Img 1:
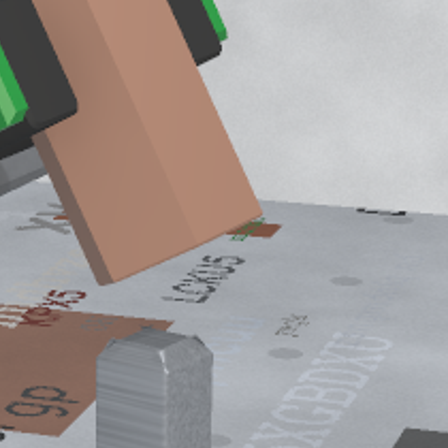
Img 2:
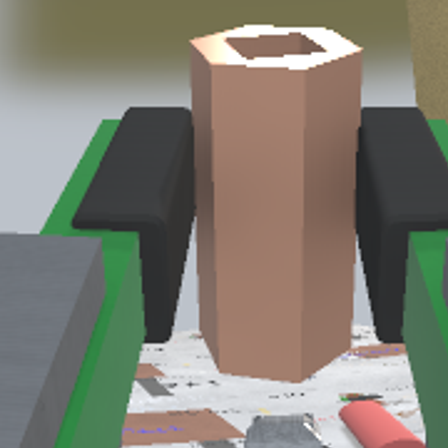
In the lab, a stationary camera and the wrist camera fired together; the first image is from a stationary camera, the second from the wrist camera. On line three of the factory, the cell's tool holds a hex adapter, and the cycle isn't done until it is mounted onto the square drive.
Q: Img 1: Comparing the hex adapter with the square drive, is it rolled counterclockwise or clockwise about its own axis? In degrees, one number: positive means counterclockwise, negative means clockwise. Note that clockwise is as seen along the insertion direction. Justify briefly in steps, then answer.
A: Across its bottom, its midline runs from [104, 285] to [258, 217]
Matched to the square drive, that would run from [116, 279] to [247, 223]
So it's rolled about 18° counterclockwise
=> 18
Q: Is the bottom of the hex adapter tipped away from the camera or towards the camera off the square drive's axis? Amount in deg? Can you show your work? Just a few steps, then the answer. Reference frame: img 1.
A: If it were straight, the hex adapter would be seen about 74° from end-on
It's seen about 88° from end-on
Its top leans 88 - 74 = 14° away from the camera, so its bottom points towards the camera
=> Towards, 14 degrees
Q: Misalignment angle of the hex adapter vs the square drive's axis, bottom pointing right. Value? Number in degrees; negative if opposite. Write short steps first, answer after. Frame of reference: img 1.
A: Bottom at [180, 252]
20 mm back along its center line: [103, 82]
If it were straight, that would be at [183, 68]
The difference has a component of 80.7 px left
At about 9.51 px/mm, that's 80.7 / 9.51 = 8.5 mm
Its top leans asin(8.5 / 20) = 25° that way, so its bottom points right
=> 25
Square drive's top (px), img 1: [155, 338]
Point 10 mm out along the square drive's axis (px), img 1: [156, 249]
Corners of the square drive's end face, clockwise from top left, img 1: [105, 340], [145, 323], [204, 335], [164, 353]
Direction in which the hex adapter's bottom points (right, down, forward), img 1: [0.41, 0.91, 0.00]
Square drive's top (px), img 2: [282, 419]
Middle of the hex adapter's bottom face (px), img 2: [274, 341]
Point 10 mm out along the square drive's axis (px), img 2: [278, 344]
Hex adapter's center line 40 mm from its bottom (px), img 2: [274, 48]
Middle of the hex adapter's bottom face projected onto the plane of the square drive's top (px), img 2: [278, 415]
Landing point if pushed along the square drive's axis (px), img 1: [178, 341]
